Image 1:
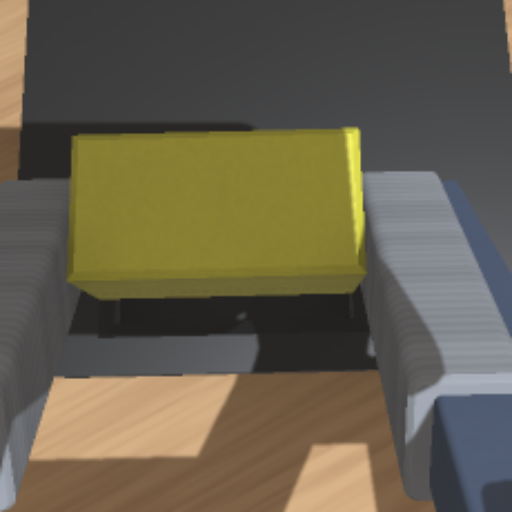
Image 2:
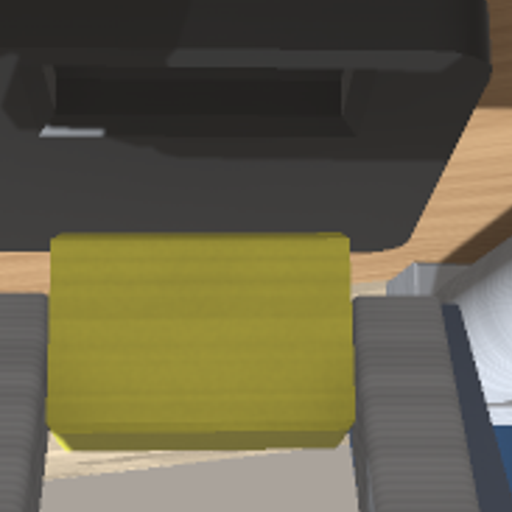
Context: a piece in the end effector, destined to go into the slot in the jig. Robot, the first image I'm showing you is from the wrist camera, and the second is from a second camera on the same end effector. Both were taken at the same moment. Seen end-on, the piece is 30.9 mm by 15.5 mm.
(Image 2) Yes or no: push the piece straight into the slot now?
Yes. It's lined up and straight, so push it straight in.
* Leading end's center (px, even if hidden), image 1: (225, 233)
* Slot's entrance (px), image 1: (232, 254)
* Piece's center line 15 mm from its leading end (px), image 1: (218, 211)
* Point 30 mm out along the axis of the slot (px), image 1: (223, 213)
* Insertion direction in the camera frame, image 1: [0.00, 0.31, 0.95]
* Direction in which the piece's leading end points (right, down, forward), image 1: [0.01, 0.30, 0.95]
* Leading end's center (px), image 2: (200, 250)
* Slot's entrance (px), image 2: (199, 104)
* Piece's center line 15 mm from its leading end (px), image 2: (201, 388)
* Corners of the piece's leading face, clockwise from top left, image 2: (60, 234), (340, 232), (329, 265), (70, 267)
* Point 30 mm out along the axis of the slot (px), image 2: (197, 370)
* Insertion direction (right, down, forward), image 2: [-0.01, -0.96, 0.29]
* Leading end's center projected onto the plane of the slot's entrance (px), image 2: (201, 104)
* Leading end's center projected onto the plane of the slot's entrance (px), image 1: (230, 254)
